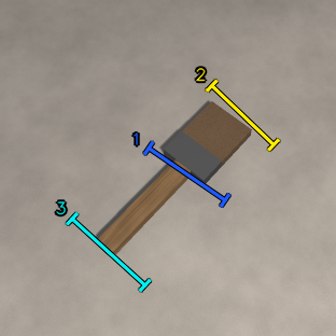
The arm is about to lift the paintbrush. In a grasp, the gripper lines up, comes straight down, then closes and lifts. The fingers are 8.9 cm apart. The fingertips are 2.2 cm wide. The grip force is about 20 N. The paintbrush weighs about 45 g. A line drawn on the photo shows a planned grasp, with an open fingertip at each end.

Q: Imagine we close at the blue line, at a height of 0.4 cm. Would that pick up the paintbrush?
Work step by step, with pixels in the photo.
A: Open fingertips: (148, 148) and (225, 200)
Way in: clear.
The fingers overlap it by 0.9 cm from their tips.
Width at the pads: 4.9 cm
Once gripped, the pads press on it head-on.
Weight: about 45 g
Center of mass: (184, 166), 0.2 cm horizontally from the middle of where it's gripped
The pads can hold that.
Answer: Yes
